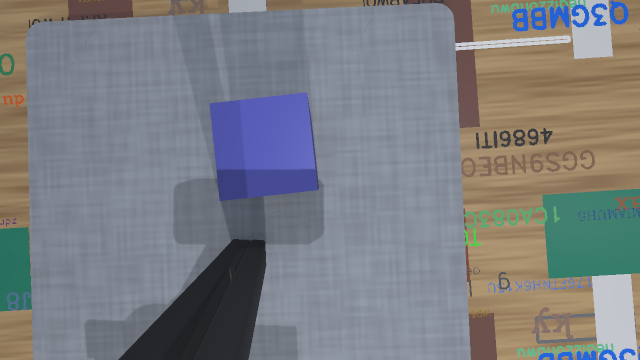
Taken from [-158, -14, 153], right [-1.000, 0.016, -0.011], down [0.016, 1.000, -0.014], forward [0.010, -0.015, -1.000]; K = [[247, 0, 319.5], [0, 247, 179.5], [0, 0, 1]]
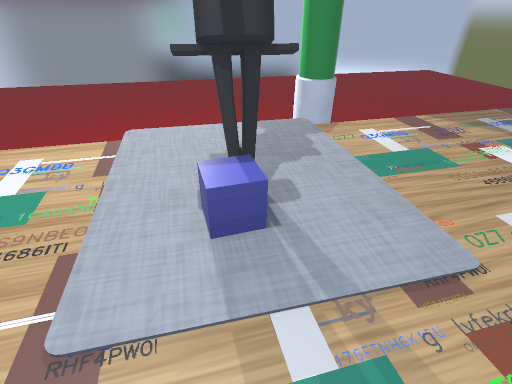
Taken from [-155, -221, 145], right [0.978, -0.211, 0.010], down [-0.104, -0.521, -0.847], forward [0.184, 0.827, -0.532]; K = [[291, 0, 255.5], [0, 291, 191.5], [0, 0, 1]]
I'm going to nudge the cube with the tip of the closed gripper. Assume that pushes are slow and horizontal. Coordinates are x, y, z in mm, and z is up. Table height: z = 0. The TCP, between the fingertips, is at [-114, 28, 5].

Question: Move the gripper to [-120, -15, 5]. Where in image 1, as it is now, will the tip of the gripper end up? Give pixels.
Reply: [258, 182]

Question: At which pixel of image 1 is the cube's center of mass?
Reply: [273, 152]

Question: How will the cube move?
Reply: It slides, and turns clockwise by about 15° (seen from above).

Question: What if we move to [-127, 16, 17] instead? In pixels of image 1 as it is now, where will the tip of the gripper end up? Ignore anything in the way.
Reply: [267, 237]

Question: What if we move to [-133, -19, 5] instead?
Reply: [280, 175]
